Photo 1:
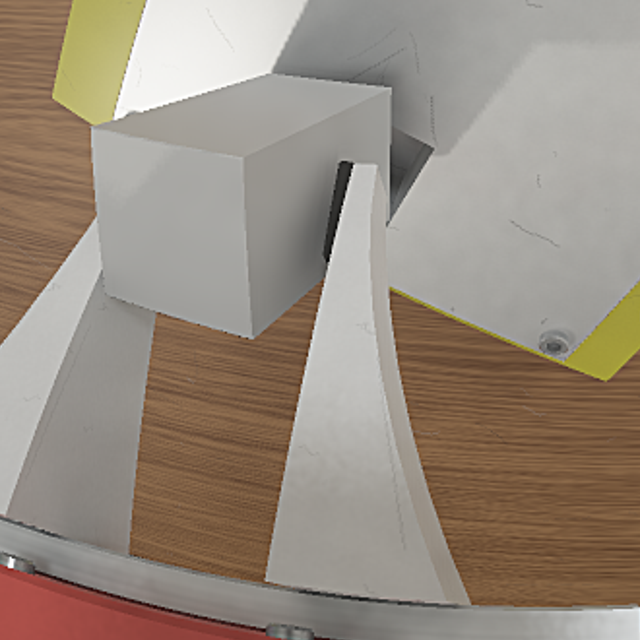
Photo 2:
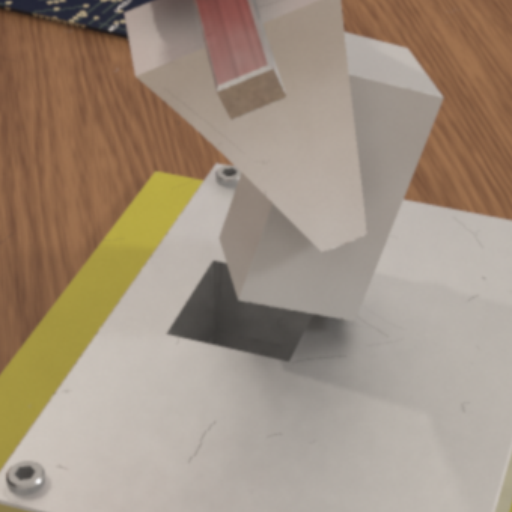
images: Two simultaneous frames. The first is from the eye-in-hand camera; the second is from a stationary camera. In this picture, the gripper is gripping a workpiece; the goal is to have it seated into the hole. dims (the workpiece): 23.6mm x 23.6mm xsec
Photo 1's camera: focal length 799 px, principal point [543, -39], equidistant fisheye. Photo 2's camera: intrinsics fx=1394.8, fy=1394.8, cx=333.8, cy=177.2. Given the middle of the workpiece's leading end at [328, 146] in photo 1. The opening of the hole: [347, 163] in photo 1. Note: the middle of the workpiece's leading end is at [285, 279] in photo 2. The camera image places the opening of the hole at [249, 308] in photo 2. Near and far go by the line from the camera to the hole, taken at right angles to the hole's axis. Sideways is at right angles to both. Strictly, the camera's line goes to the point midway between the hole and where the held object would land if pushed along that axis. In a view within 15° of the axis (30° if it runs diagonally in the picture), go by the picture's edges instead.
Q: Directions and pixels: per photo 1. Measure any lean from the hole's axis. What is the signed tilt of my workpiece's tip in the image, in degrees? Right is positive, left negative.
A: 15°
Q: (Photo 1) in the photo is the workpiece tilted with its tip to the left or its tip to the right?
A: right
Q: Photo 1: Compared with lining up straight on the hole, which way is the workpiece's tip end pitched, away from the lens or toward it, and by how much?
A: Away from the lens, 14°
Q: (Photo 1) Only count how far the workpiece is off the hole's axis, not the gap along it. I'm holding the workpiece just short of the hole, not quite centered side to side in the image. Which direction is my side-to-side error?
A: Leftward.
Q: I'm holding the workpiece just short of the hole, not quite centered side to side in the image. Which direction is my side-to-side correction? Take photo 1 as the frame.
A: Rightward.
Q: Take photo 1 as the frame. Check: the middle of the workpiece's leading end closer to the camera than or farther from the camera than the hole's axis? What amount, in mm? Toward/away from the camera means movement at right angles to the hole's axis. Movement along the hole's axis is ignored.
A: Closer, 5.8 mm
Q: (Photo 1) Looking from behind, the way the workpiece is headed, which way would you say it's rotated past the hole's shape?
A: Counterclockwise.
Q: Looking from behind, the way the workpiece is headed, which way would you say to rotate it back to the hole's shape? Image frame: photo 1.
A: Clockwise.
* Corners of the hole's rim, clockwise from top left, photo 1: [311, 82], [434, 148], [382, 234], [269, 175]
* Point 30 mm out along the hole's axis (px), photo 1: [296, 271]
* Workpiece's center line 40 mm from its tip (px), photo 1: [200, 215]
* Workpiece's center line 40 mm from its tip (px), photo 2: [352, 96]
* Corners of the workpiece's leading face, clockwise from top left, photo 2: [218, 238], [327, 260], [354, 321], [237, 300]
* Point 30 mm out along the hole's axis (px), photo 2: [248, 181]
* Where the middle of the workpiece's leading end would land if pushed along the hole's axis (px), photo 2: [284, 300]
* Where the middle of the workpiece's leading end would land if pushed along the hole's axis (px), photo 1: [336, 129]
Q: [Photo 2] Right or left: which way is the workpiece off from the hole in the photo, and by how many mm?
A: Right, 7.0 mm
